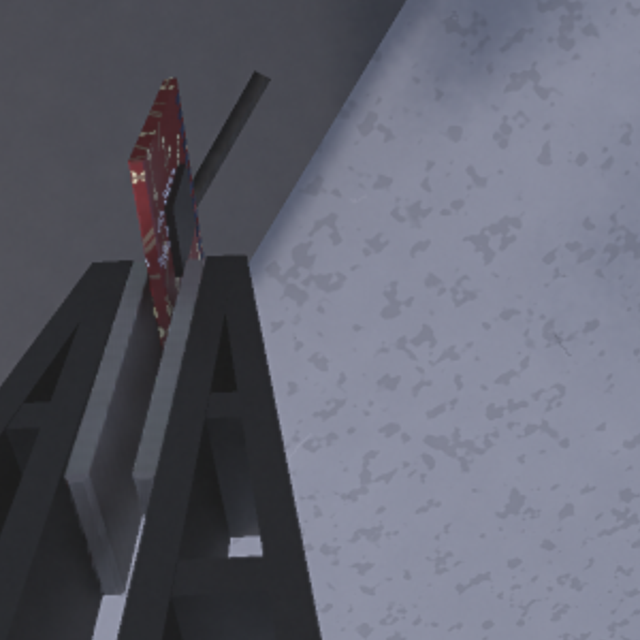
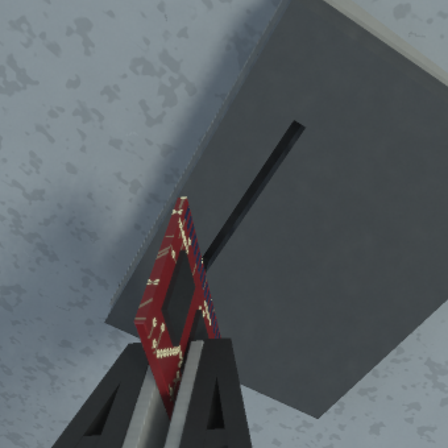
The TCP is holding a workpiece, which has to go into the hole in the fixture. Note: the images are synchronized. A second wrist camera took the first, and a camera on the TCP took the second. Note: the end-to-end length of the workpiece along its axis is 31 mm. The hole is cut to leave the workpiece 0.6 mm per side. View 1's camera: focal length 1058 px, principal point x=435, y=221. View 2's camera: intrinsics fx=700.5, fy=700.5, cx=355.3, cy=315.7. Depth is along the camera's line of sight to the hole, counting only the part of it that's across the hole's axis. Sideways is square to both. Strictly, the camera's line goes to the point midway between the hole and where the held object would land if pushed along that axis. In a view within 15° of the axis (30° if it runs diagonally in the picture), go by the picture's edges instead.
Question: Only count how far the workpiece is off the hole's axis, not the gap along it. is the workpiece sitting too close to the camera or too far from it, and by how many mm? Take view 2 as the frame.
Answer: too far from the camera, 5 mm

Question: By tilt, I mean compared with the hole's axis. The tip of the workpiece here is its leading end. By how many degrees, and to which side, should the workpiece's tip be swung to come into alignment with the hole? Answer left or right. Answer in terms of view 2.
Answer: 3 degrees, right

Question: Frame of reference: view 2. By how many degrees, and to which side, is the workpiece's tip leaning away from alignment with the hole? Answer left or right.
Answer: 3 degrees, left

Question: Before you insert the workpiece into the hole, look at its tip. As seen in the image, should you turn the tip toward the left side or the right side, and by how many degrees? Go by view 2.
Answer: The right side, 3 degrees

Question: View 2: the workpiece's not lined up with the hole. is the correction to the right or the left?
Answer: to the right

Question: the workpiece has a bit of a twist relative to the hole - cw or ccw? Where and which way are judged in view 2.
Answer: ccw

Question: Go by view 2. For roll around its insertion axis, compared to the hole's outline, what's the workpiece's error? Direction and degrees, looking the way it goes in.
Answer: Counterclockwise 35°
